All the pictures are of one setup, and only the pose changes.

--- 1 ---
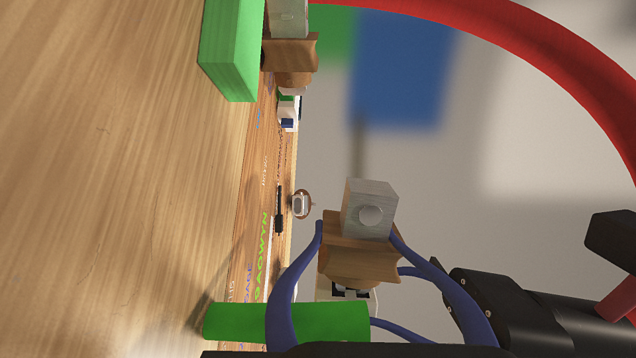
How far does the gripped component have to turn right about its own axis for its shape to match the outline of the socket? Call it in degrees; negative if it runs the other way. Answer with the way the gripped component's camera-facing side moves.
-1

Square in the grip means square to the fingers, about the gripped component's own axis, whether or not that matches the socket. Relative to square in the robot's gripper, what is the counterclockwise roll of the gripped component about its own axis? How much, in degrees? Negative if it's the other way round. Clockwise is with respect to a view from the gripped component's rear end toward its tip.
-1

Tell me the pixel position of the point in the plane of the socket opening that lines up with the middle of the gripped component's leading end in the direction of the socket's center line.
(349, 286)

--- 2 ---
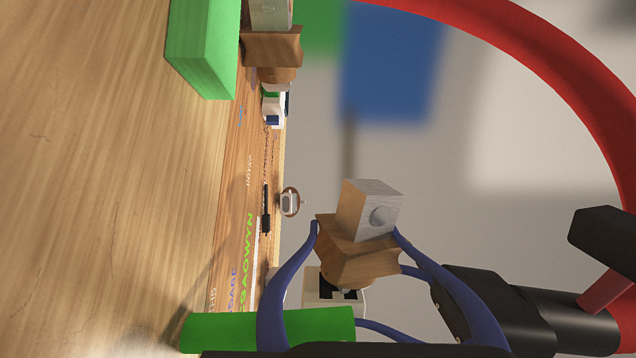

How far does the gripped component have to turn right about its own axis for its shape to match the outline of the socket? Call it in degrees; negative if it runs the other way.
-24

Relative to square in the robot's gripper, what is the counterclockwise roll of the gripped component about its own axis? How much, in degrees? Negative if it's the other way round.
24

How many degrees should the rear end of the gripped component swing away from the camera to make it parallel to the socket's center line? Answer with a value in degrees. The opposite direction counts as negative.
-2

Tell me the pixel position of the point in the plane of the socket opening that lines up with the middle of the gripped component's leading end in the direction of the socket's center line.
(346, 284)

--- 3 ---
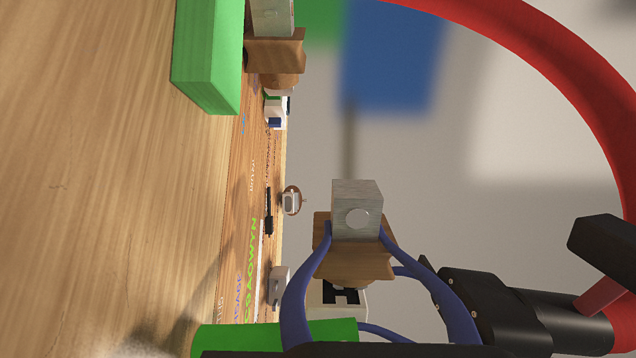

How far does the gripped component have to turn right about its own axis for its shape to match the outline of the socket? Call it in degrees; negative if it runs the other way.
0

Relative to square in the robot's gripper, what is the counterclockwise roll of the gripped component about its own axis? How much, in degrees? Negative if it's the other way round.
0

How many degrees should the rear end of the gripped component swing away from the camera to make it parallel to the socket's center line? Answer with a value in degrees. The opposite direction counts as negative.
2

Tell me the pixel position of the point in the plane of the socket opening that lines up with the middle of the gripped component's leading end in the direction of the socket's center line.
(347, 287)

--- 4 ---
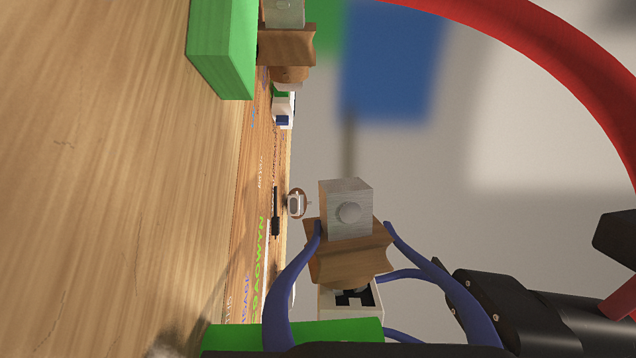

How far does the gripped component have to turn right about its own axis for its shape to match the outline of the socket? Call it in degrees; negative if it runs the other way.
-11

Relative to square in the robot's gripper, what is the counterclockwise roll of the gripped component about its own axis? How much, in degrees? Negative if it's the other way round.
11

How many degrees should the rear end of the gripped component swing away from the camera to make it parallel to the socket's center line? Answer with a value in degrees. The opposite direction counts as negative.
-2

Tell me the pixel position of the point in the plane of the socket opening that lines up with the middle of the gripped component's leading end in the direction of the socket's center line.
(345, 286)

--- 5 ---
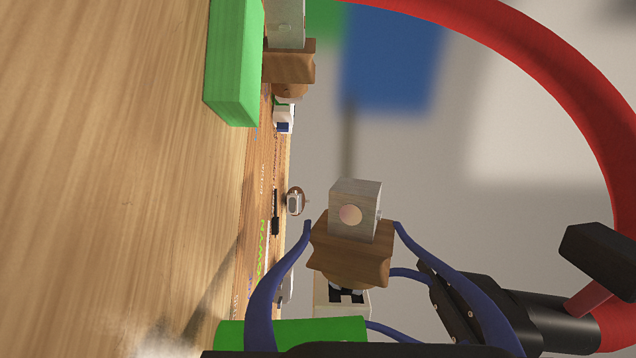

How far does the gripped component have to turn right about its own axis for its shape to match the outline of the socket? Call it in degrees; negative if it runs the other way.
19

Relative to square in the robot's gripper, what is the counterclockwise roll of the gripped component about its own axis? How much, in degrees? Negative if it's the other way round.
-19

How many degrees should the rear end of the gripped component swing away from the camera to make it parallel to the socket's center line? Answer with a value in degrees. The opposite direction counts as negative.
-2

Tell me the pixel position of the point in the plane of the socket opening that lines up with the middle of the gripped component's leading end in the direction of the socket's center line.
(347, 298)

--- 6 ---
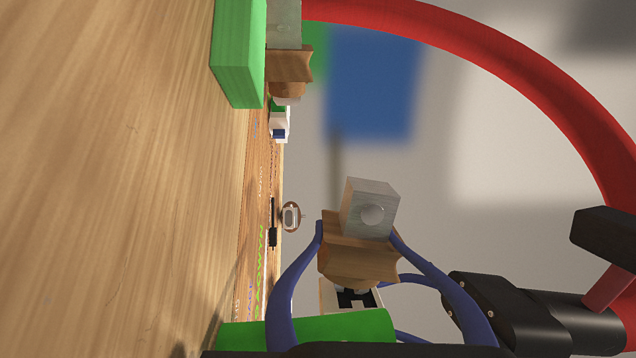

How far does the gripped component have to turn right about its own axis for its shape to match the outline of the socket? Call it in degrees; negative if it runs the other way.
1

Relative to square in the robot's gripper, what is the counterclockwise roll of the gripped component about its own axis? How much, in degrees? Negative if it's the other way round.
2

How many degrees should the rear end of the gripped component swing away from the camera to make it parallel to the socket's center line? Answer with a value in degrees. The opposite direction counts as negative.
1

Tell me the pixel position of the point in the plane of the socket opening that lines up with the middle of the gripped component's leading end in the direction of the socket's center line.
(346, 291)

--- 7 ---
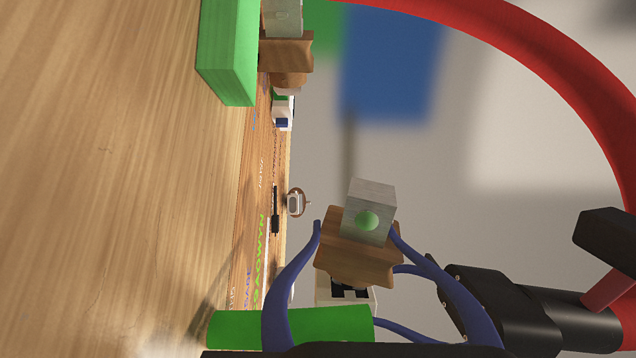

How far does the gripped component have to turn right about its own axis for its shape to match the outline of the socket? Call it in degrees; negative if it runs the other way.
12

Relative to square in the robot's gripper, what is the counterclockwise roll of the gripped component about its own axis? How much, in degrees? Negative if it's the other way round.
-12

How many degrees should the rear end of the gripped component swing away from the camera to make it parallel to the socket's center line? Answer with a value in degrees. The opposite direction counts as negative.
6

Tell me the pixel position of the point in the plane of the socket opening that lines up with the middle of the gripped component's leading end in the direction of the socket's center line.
(348, 281)

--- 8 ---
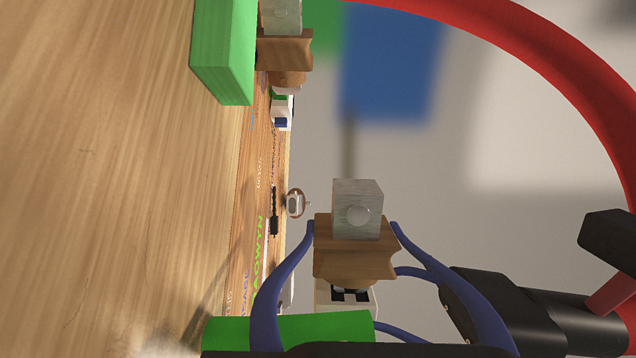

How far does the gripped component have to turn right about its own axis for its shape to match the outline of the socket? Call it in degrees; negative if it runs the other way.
0

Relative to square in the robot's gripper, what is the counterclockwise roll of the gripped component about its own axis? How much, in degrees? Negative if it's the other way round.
0

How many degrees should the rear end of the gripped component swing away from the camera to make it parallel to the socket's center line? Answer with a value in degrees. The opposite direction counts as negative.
0

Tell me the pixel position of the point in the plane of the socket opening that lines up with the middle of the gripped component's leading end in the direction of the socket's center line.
(348, 287)
